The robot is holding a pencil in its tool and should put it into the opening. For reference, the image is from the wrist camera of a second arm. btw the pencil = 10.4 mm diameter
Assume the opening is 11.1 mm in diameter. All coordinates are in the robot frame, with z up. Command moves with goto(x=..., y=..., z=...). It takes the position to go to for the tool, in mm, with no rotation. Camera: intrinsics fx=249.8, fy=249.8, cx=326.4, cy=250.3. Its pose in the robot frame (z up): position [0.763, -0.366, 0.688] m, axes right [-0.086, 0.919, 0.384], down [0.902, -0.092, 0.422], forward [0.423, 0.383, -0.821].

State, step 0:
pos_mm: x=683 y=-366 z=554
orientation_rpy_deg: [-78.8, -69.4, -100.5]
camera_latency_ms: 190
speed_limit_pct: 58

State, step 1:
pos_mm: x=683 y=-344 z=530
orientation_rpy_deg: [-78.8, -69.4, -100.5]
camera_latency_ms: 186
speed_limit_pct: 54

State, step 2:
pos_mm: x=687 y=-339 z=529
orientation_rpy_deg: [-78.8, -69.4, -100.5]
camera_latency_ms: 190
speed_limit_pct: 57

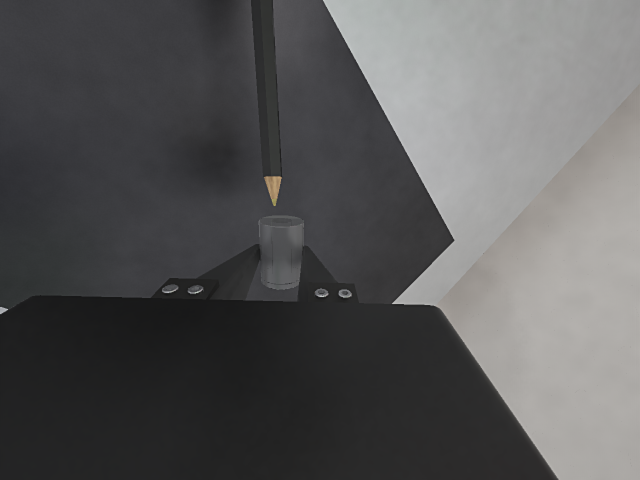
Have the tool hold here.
goto(x=687, y=-339, z=529)
